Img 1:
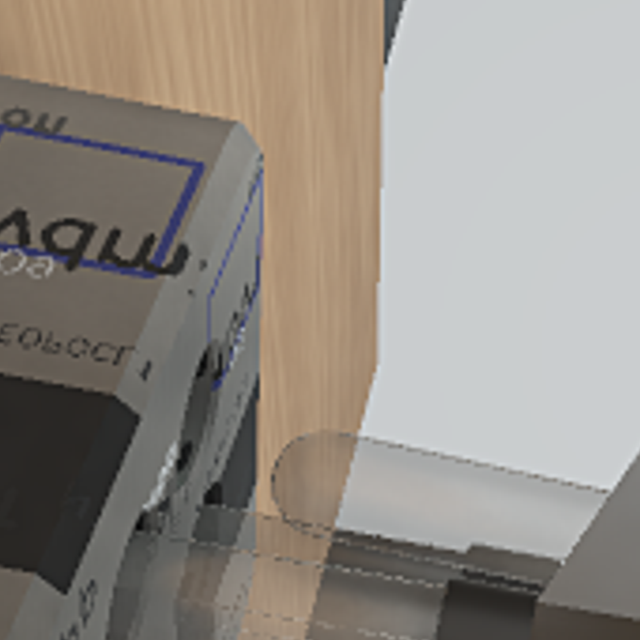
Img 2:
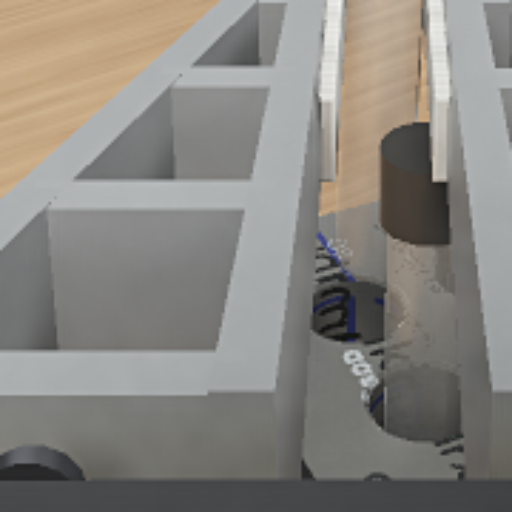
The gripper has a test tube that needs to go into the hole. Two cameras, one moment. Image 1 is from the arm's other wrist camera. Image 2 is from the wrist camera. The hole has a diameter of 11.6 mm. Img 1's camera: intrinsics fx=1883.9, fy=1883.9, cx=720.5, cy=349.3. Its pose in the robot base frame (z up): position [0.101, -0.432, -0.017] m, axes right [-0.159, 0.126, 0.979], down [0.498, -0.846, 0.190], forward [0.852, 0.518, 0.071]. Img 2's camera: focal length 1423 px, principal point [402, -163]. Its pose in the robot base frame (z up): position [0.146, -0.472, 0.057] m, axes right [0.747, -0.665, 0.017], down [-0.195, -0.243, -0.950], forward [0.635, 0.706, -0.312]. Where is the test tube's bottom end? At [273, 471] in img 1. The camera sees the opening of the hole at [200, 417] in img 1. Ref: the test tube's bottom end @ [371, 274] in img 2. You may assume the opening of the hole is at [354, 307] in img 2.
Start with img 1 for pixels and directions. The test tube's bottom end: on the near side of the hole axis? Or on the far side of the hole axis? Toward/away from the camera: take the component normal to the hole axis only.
Near side

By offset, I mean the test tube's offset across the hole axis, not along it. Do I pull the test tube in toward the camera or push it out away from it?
Push it out away from the camera, 2 mm.

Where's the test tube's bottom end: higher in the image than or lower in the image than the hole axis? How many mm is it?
Lower, 3 mm

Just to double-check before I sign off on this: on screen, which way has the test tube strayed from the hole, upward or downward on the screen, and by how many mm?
Downward, 3 mm
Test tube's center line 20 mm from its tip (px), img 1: [527, 527]
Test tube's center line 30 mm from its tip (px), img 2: [383, 31]
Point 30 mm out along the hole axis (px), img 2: [355, 73]
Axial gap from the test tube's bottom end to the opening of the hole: 7 mm
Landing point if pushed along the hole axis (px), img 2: [370, 326]
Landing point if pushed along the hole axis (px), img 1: [186, 455]

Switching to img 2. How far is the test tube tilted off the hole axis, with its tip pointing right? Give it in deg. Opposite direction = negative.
-2

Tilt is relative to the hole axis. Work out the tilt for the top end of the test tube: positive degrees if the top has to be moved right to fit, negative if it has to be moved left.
-2°
